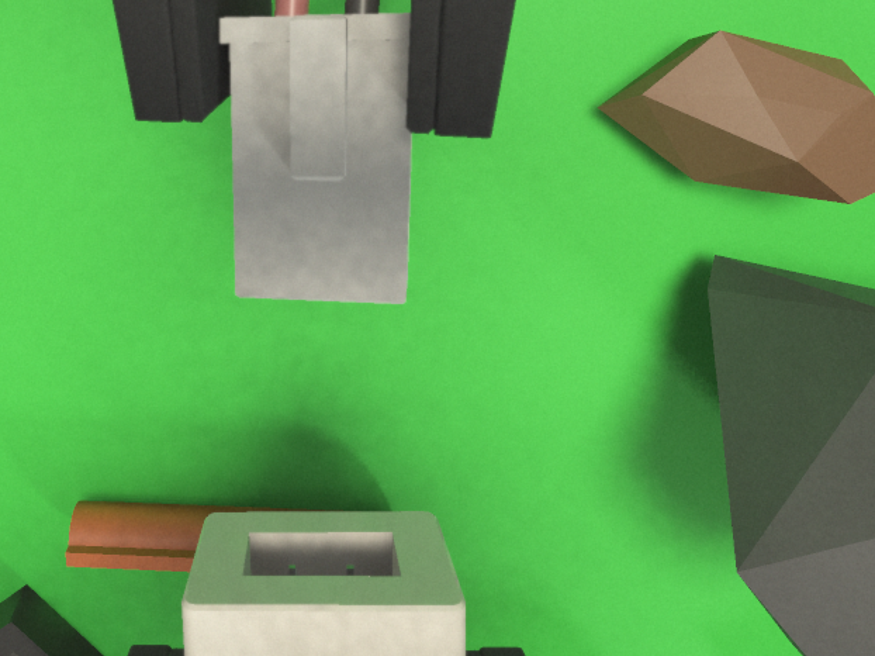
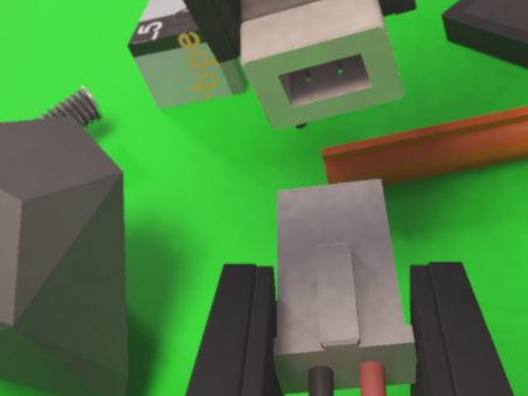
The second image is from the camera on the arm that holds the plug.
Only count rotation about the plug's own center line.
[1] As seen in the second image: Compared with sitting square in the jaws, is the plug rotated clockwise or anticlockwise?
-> anticlockwise
